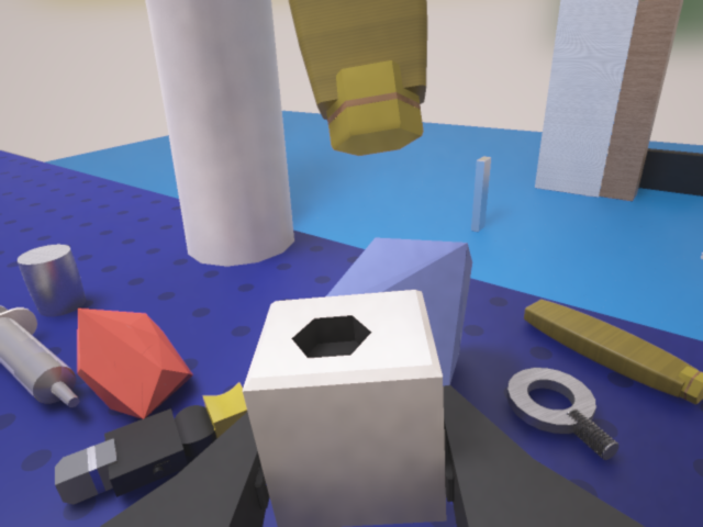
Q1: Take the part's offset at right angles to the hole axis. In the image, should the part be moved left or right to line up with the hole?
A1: Left
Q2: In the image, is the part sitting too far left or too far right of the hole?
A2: Right
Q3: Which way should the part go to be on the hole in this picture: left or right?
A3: left
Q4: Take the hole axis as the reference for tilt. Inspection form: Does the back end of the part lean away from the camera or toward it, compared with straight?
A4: The back end leans 27° away from the camera.
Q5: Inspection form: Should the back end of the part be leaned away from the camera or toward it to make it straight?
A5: The back end should be leaned 27° toward the camera.
